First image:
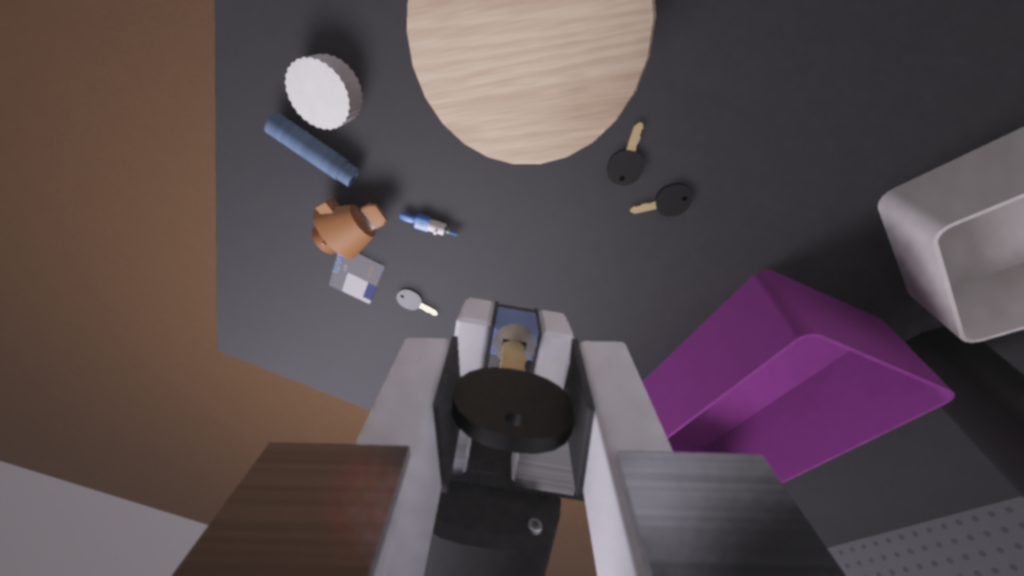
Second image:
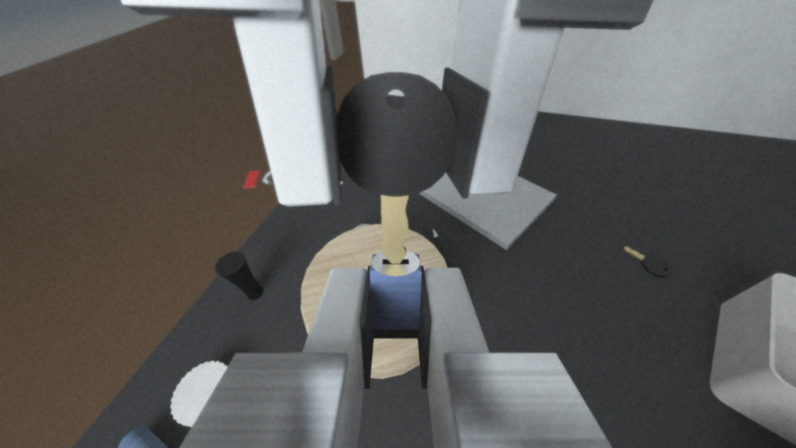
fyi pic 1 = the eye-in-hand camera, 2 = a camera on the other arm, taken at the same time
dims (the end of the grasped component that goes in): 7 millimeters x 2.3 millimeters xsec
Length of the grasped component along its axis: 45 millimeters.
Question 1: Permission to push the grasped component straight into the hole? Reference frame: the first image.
Yes. It's lined up and straight, so push it straight in.
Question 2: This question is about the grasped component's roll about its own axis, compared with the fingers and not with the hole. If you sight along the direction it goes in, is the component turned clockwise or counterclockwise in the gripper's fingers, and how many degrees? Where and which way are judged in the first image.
Clockwise, 9 degrees
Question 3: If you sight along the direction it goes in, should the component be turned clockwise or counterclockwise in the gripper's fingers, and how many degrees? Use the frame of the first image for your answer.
Counterclockwise, 9 degrees
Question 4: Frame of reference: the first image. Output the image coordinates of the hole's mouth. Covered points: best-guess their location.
(514, 344)
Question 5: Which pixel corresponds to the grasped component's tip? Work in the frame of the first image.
(514, 344)
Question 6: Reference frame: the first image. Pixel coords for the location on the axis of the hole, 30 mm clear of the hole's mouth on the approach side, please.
(513, 399)
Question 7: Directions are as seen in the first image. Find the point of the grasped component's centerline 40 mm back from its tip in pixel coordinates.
(512, 427)
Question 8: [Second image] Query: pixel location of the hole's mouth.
(395, 261)
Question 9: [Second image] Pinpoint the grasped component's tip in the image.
(395, 261)
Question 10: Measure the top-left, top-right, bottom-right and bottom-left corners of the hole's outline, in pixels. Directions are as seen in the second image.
(382, 259), (408, 259), (409, 264), (382, 264)
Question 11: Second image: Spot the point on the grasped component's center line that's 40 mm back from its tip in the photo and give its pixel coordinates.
(395, 98)
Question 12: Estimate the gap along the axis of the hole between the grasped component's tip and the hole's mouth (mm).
0.2 mm
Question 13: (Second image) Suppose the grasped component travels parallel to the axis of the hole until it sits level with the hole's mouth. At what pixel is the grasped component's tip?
(395, 261)
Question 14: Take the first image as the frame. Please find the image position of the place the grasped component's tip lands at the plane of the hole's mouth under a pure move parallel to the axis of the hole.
(514, 344)
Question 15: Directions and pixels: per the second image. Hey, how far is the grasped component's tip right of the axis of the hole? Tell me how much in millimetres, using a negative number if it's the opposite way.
0.0
